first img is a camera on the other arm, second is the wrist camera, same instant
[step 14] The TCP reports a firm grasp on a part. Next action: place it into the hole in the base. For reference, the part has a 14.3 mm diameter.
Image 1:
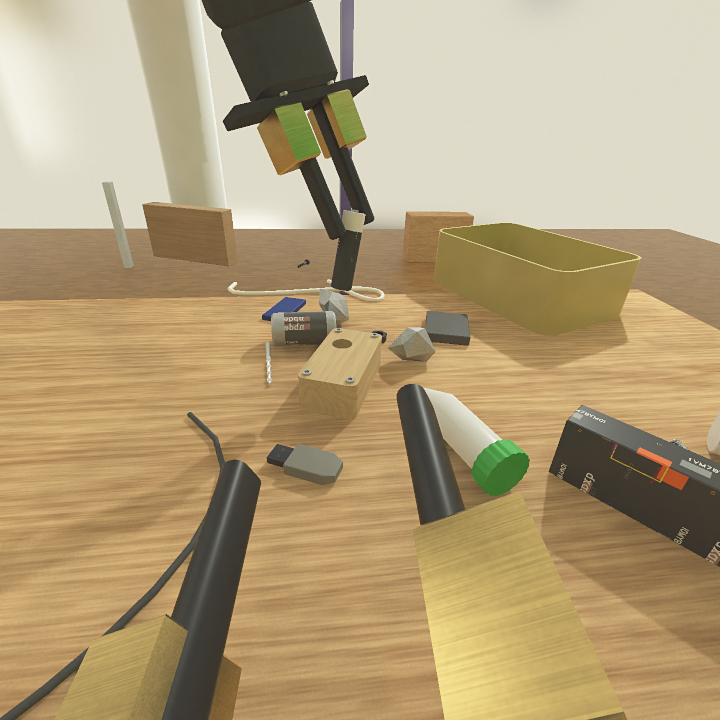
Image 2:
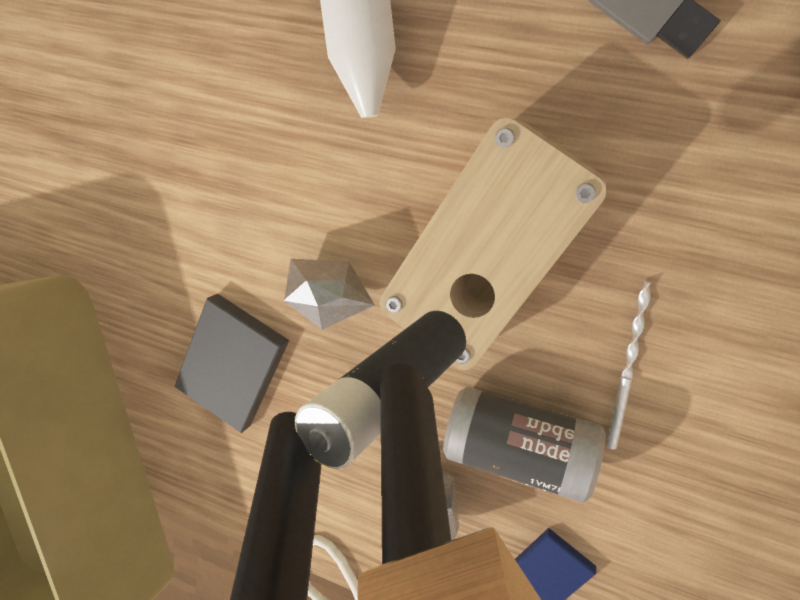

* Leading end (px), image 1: (340, 288)
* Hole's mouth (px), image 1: (342, 343)
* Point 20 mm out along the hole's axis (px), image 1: (342, 318)
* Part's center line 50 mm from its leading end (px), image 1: (354, 211)
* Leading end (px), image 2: (441, 335)
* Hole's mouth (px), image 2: (472, 295)
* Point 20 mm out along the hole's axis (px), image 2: (458, 312)
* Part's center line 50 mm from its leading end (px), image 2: (322, 437)
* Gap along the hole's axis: 43 mm
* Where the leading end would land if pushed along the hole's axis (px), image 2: (475, 294)
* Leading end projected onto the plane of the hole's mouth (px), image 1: (340, 344)
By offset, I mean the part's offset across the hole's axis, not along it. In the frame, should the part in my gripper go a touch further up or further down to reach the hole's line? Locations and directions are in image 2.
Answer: down
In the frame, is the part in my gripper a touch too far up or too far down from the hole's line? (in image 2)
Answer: up
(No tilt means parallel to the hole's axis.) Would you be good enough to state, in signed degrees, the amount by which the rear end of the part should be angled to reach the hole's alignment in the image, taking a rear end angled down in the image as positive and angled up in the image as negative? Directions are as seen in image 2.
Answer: -6.5°
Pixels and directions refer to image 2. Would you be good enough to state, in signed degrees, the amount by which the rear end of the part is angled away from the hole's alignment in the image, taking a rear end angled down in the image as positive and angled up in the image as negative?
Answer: +6.5°
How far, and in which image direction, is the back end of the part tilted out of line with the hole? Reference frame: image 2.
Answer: 11.9° to the left
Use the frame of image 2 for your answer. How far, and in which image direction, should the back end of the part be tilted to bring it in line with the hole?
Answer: 11.9° to the right
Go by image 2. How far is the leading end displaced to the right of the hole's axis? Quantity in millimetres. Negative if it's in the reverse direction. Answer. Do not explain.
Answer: +1
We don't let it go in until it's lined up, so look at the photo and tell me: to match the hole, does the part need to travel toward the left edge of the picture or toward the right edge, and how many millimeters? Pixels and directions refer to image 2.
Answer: Toward the left edge, 1 mm
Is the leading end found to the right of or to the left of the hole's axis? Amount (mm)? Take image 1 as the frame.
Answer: Left, 1 mm
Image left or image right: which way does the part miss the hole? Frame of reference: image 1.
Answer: Image left
